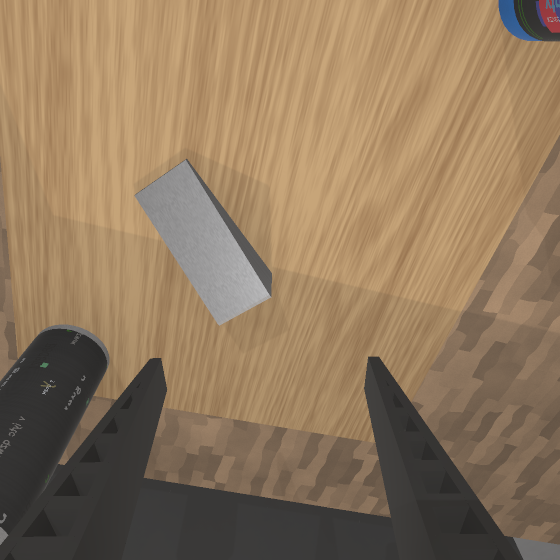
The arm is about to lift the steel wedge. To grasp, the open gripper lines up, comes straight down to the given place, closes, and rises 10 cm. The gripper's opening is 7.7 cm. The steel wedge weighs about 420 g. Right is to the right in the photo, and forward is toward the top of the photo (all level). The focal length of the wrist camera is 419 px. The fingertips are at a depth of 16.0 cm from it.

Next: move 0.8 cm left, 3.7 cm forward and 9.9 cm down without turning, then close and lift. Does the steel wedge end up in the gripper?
No.

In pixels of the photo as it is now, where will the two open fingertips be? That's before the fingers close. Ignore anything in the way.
(182, 196) and (324, 195)
